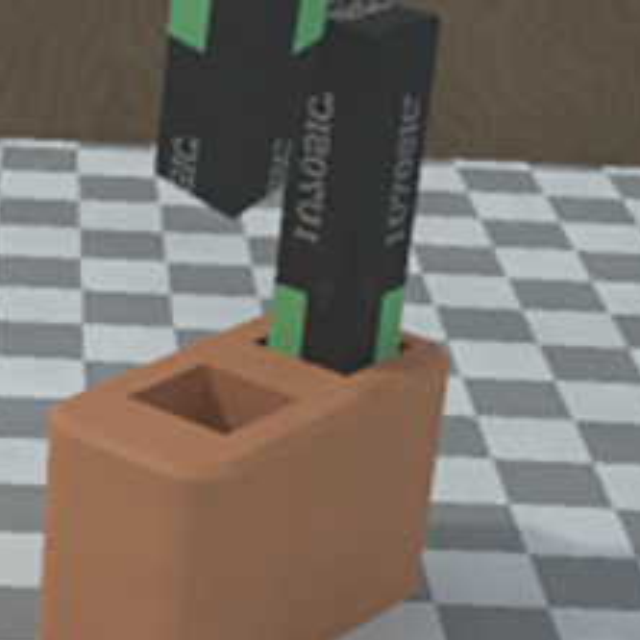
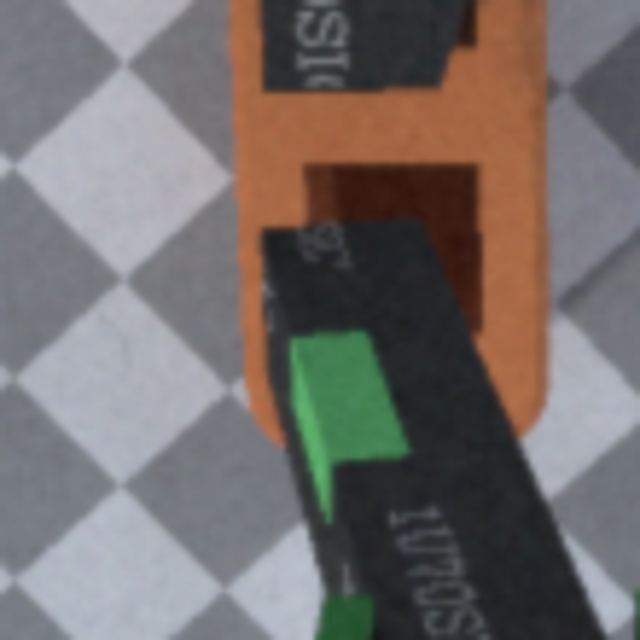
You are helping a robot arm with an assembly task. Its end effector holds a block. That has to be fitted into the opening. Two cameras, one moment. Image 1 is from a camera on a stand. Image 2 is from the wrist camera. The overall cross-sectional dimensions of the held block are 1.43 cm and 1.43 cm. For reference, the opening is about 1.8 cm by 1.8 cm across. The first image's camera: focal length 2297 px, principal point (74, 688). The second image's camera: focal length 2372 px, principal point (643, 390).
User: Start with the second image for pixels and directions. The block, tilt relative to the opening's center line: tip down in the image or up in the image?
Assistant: Up
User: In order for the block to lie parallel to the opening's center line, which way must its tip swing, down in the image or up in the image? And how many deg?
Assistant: 12.9 degrees down
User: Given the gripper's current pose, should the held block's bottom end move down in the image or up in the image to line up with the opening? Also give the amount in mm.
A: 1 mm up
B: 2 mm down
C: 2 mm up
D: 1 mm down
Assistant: B
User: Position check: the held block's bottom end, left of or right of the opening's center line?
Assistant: Left
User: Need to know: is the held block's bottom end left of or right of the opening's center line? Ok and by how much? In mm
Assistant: 3 mm left
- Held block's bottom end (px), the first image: (225, 178)
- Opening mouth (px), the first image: (214, 398)
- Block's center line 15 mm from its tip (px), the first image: (238, 86)
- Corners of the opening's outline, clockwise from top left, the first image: (126, 396), (203, 362), (301, 399), (225, 435)
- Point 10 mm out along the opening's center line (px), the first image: (219, 333)
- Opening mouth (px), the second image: (394, 249)
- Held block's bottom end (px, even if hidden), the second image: (341, 292)
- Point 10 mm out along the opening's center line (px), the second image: (388, 268)
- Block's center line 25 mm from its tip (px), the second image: (385, 420)
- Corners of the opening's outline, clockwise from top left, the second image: (303, 163), (480, 161), (483, 333), (309, 335)
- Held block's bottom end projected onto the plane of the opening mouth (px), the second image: (365, 229)
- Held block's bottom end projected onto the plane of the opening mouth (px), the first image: (207, 387)
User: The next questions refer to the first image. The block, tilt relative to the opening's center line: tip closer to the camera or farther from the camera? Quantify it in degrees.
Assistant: 17.7 degrees farther
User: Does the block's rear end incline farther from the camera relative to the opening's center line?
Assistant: No
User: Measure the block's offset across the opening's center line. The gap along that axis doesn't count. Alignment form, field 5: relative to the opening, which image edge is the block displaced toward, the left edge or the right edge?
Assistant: Left edge
